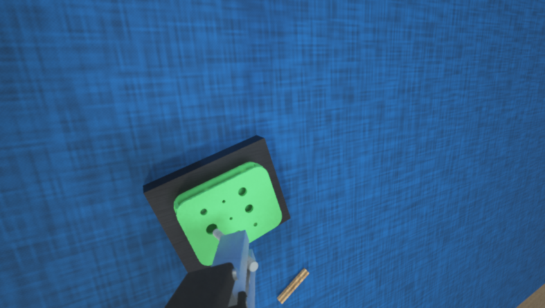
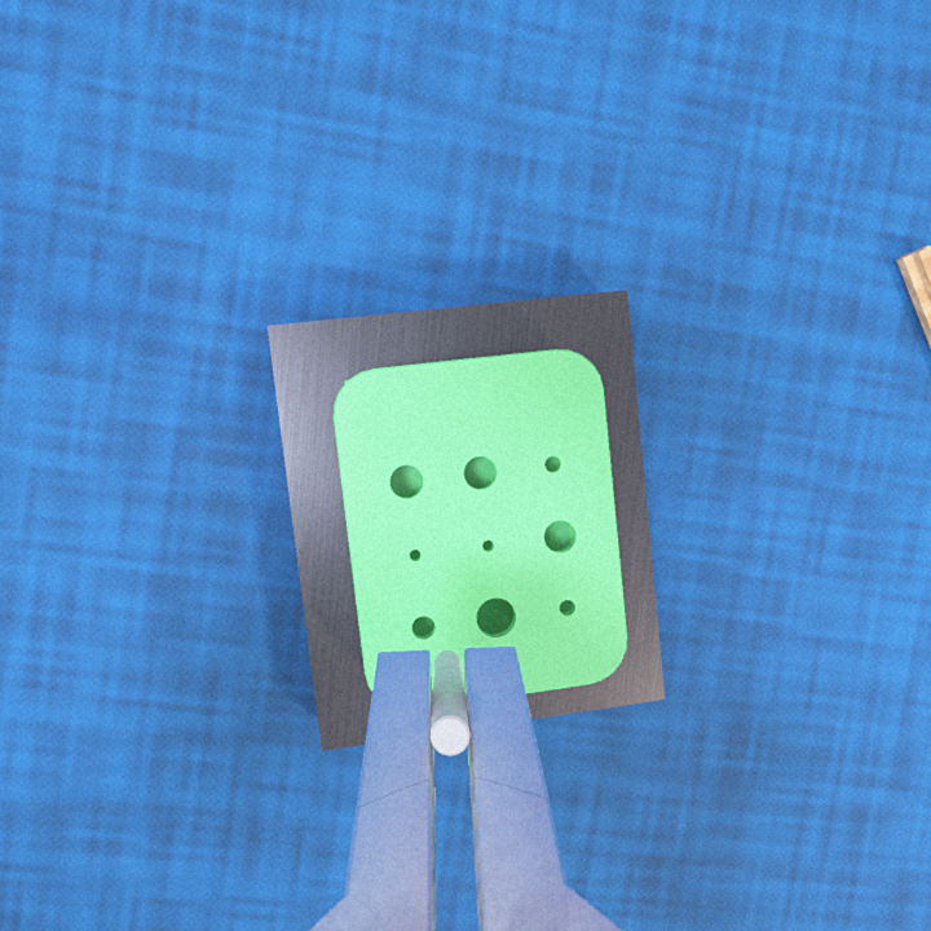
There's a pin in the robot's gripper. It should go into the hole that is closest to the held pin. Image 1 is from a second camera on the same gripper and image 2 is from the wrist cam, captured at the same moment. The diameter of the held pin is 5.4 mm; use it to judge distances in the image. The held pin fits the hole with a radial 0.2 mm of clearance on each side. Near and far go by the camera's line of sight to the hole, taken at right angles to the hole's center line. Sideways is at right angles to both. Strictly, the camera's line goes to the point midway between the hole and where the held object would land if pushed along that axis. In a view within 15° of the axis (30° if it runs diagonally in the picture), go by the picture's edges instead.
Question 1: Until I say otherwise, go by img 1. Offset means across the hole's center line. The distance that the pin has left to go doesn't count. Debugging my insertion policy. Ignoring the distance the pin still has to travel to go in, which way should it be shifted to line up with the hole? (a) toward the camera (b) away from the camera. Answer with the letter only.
a
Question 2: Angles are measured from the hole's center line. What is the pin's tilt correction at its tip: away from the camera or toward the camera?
The tip needs 4° toward the camera.
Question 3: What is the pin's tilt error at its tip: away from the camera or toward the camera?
The tip is off by 4° away from the camera.
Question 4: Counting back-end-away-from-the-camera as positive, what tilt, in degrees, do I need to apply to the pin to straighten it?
4 degrees
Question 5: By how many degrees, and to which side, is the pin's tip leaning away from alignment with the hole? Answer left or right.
8 degrees, left
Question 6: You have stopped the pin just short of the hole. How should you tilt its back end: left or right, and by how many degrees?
Left, 8°
